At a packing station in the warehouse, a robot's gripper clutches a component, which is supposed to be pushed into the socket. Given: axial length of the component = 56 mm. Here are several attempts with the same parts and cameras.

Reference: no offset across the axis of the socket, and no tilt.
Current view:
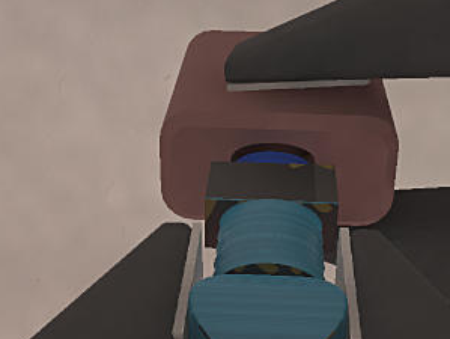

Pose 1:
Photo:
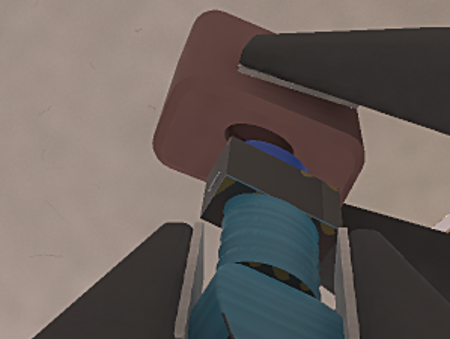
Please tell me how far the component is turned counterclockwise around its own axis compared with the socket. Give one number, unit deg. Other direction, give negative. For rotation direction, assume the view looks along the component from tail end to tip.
-5
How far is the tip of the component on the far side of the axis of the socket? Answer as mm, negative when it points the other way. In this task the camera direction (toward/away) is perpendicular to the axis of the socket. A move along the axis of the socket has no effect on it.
-8.2
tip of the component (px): (274, 160)
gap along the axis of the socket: 23.6 mm

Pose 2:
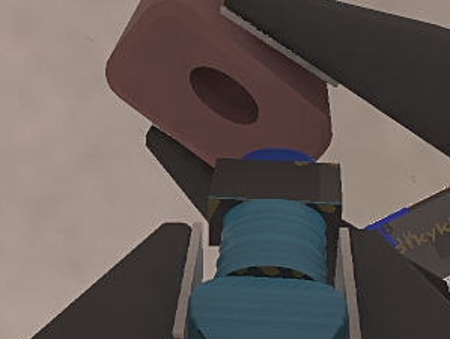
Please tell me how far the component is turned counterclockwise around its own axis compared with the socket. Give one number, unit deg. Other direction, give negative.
38
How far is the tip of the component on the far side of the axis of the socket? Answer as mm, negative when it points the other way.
6.9
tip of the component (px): (278, 162)
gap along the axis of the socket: 10.9 mm

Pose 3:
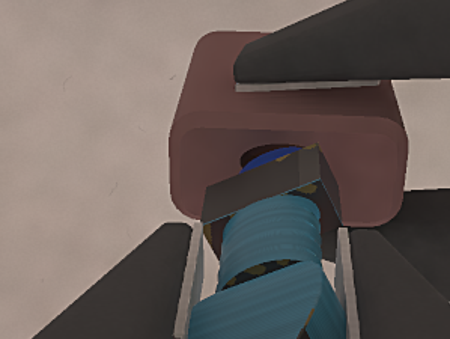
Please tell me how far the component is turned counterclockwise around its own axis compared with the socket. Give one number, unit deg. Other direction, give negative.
26
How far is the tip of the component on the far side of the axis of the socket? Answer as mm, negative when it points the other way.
0.0
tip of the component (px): (272, 165)
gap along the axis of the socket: 1.2 mm

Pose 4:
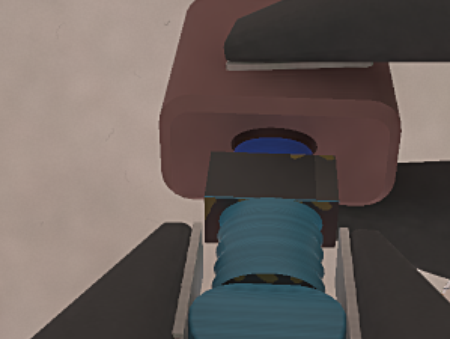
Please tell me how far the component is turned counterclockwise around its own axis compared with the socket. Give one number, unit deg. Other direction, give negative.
0
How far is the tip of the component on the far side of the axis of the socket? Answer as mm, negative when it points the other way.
0.0
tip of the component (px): (273, 151)
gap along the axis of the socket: 1.8 mm

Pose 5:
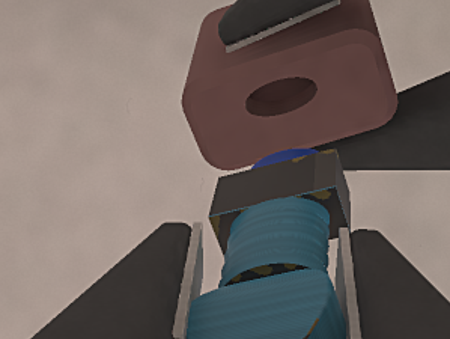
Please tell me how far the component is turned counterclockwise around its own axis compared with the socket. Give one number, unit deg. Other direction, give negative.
-1
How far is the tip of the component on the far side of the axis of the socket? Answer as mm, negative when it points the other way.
1.5
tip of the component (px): (286, 164)
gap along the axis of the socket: 26.6 mm
